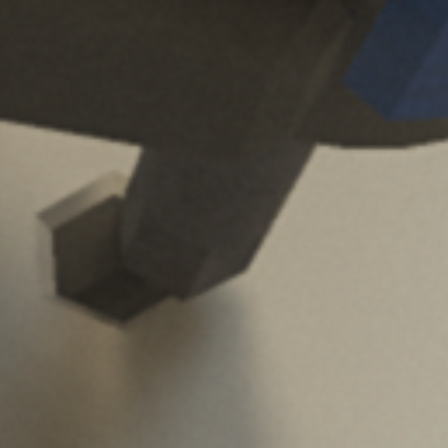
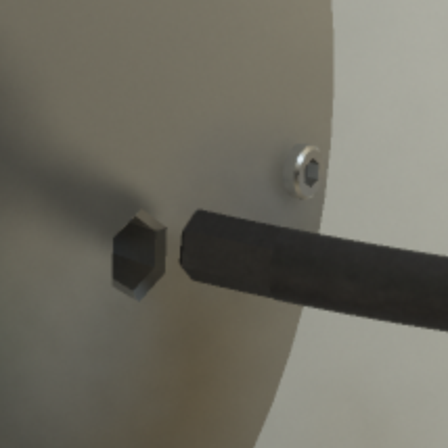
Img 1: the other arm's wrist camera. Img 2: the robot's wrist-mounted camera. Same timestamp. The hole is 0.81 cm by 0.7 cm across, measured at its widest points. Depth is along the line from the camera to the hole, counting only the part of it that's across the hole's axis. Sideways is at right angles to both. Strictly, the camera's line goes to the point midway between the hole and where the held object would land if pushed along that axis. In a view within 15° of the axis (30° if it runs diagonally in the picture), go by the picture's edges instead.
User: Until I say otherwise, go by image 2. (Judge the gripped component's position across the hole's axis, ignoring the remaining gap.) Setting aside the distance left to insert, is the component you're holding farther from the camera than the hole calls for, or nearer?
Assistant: Farther

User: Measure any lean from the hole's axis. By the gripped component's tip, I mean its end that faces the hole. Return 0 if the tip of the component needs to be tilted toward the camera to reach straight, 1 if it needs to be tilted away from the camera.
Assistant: 1

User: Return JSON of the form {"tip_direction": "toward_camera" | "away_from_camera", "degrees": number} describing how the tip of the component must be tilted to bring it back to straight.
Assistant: {"tip_direction": "away_from_camera", "degrees": 15}

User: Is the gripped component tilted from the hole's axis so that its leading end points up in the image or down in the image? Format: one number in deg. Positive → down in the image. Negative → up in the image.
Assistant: 4

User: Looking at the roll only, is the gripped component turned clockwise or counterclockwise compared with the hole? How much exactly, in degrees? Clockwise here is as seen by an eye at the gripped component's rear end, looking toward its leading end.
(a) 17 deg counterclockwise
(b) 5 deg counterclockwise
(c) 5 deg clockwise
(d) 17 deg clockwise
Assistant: c

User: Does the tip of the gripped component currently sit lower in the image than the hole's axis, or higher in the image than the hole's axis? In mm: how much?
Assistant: Higher, 3 mm

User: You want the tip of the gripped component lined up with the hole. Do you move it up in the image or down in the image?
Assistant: Down
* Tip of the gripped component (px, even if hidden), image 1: [183, 235]
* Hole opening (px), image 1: [118, 250]
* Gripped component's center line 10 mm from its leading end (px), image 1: [213, 174]
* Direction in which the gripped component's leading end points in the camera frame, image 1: [-0.17, 0.29, 0.94]
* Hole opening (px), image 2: [139, 255]
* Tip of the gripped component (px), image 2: [190, 243]
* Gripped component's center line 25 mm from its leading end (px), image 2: [425, 290]
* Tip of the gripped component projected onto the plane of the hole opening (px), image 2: [160, 234]
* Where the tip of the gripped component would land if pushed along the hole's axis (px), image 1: [183, 276]
